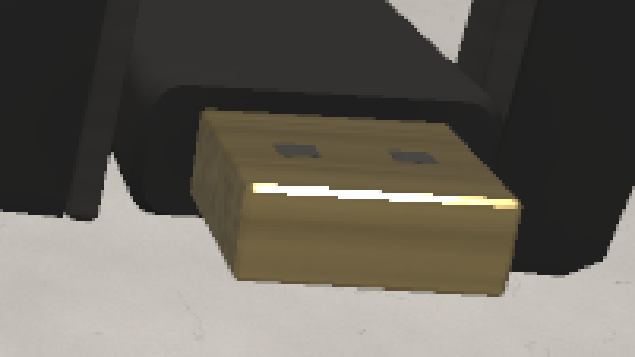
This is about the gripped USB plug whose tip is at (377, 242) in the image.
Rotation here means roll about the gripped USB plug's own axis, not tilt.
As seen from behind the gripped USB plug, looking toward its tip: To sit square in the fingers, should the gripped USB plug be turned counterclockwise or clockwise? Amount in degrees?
Counterclockwise, 4°
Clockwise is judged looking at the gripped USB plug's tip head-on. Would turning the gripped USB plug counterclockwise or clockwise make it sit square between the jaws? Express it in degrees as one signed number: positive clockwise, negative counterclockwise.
4
